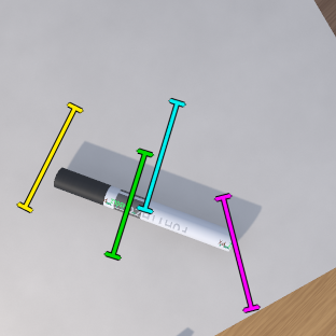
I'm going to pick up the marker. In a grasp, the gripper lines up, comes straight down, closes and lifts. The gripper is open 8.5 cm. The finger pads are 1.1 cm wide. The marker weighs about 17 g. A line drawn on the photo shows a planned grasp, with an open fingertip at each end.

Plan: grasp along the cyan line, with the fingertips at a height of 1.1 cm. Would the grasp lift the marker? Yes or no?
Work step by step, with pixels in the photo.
Open fingertips: (144, 209) and (177, 102)
Way in: a finger hits the marker at (150, 211).
Answer: No
